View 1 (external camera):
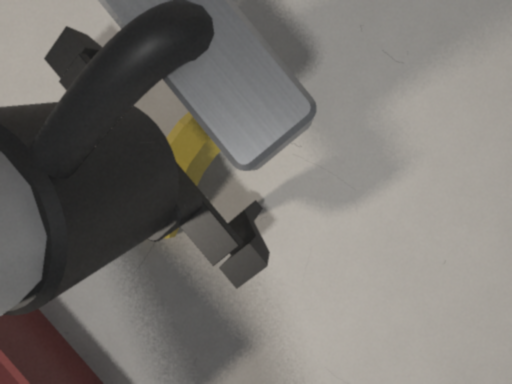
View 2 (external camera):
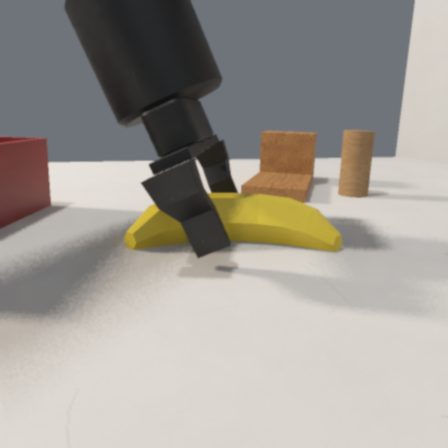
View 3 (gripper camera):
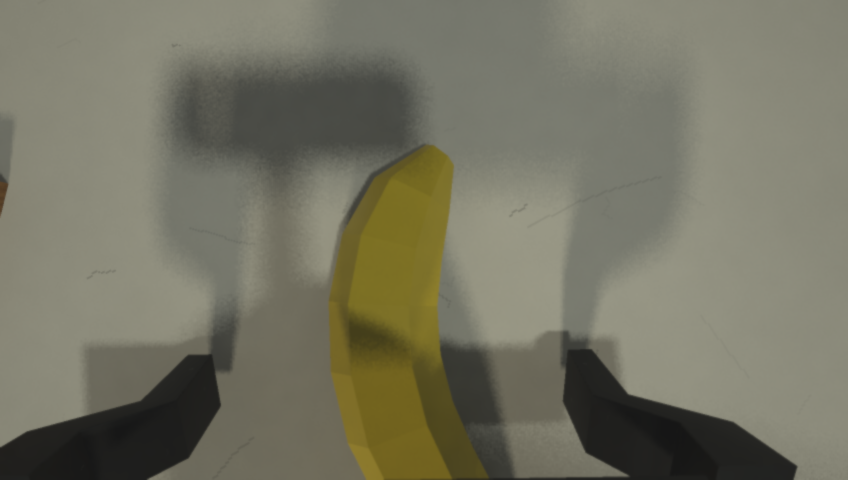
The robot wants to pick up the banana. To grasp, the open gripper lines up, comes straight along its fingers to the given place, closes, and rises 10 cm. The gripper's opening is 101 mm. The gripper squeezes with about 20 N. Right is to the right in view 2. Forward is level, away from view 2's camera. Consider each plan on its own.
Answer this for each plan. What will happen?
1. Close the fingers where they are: It's held firmly, and lifts cleanly.
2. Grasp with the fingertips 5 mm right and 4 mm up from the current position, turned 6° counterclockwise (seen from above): It's held firmly, and lifts cleanly.
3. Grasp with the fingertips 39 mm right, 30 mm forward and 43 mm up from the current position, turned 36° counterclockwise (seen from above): The fingers miss it, and close on air.
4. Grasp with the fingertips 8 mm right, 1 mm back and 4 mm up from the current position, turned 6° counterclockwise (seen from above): It's held firmly, and lifts cleanly.
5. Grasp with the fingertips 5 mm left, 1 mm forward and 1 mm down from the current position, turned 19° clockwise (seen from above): It's held firmly, and lifts cleanly.
